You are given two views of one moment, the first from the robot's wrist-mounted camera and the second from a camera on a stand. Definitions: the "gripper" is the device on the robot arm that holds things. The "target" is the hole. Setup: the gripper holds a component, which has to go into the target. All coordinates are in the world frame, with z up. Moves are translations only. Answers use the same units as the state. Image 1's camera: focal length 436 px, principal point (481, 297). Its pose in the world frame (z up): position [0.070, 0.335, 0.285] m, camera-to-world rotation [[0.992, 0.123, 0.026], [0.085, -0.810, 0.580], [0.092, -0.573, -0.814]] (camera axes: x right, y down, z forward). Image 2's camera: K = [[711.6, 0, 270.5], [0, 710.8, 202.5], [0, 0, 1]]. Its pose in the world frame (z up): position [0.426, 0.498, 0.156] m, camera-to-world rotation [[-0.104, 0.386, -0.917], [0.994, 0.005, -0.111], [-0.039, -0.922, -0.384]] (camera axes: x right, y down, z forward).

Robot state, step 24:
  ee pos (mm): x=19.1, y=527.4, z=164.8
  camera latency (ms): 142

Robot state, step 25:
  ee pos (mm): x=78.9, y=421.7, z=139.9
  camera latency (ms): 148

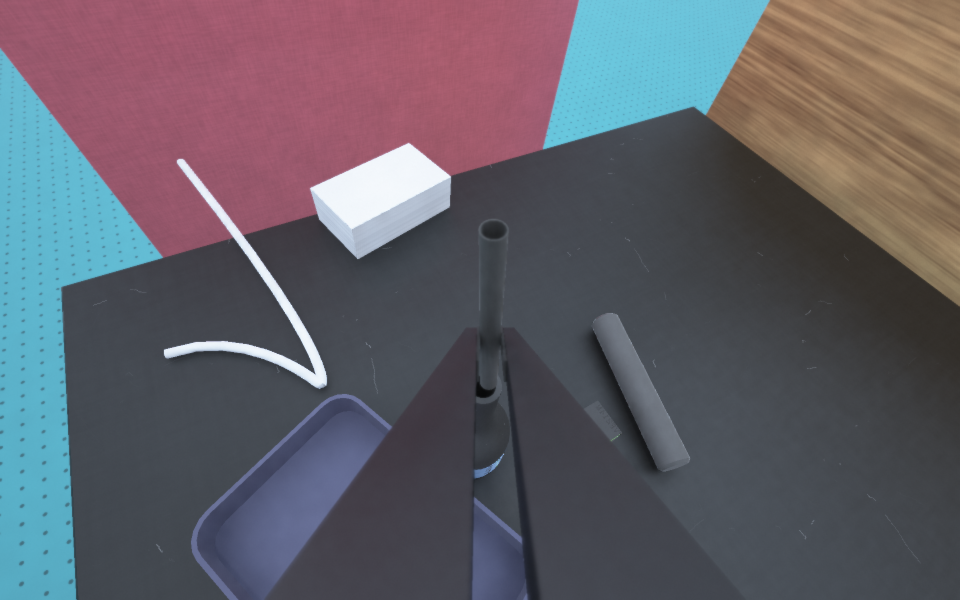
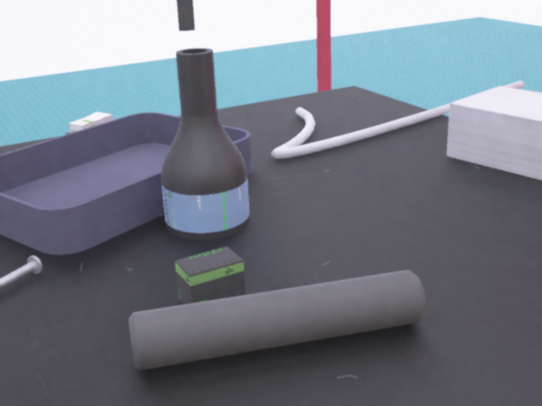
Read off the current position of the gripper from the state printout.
x=78.9, y=421.7, z=139.9
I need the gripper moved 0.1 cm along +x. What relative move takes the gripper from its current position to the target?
x=1.0, y=0.0, z=0.0
